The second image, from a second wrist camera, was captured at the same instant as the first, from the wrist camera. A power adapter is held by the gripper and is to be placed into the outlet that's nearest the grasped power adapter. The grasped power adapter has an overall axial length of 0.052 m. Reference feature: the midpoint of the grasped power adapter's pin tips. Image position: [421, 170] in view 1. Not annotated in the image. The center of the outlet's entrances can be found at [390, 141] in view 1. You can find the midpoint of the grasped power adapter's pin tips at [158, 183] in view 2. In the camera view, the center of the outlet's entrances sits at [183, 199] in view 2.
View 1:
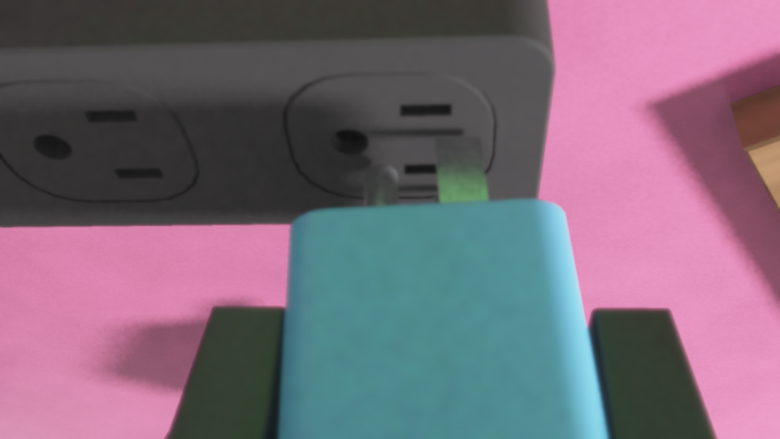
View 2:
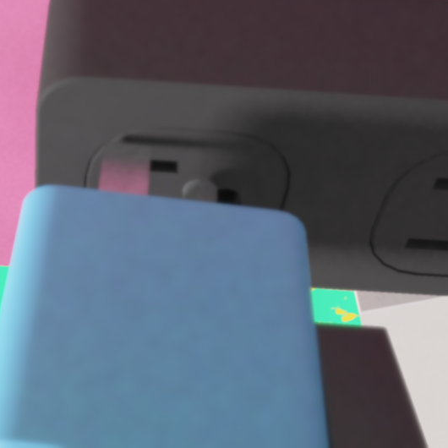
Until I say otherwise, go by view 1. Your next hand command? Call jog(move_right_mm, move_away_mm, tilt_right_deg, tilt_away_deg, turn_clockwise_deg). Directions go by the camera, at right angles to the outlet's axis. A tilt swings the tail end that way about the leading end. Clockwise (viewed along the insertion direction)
jog(-4.5, -4.2, -3, 0, -1)
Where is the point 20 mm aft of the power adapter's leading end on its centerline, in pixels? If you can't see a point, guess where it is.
[429, 288]
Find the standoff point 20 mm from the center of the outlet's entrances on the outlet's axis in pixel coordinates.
[385, 259]
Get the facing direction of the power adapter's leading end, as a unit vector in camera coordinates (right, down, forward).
[-0.03, -0.81, 0.59]
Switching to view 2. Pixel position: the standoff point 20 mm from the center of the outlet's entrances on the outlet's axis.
[190, 306]
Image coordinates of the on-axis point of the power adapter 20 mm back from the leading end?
[152, 293]
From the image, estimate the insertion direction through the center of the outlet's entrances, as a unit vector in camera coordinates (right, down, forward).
[0.03, -0.72, 0.69]
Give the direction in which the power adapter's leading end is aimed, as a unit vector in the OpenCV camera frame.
[0.09, -0.72, 0.69]
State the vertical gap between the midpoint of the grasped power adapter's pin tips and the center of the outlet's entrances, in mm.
2
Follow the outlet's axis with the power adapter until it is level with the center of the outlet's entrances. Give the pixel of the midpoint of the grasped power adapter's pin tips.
[158, 175]
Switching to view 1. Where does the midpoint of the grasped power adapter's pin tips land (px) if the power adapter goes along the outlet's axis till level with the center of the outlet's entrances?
[421, 161]
